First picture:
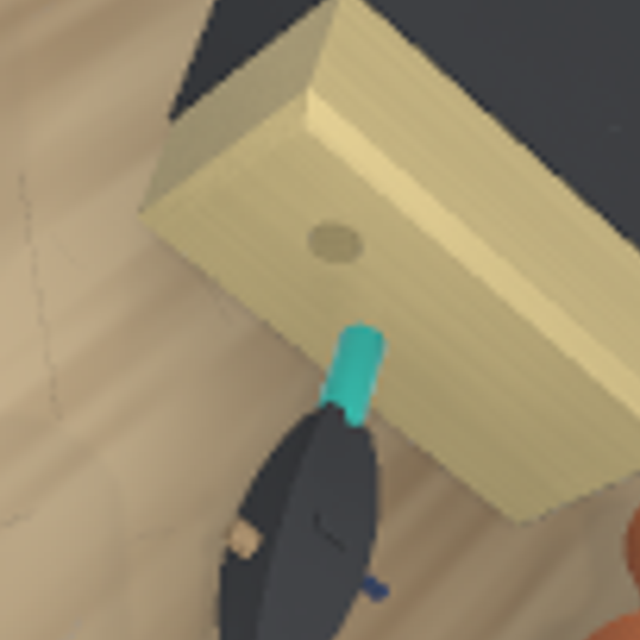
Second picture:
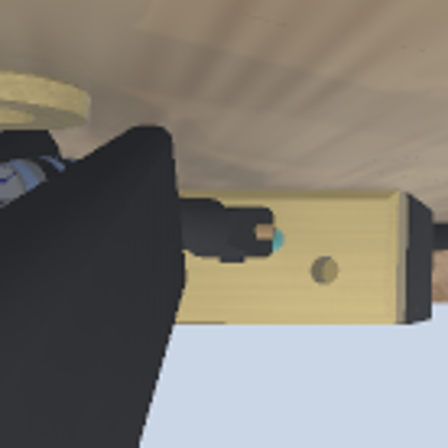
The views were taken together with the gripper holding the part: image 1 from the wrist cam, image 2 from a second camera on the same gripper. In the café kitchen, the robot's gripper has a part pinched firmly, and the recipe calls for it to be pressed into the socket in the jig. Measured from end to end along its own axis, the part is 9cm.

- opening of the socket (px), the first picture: (334, 243)
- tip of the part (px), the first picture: (363, 340)
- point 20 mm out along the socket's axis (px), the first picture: (275, 424)
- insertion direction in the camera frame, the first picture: [0.32, -0.82, 0.47]
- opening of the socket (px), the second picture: (324, 270)
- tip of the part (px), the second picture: (272, 239)
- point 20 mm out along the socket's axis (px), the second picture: (297, 267)
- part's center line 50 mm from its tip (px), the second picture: (167, 219)
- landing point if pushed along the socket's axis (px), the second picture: (274, 240)
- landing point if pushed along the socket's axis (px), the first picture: (366, 328)
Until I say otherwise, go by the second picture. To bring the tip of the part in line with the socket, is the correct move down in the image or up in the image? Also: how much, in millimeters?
down, 4.9 mm
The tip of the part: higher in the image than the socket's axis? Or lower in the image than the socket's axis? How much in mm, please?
higher, 4.9 mm
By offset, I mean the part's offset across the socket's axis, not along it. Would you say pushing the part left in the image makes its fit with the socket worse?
Yes
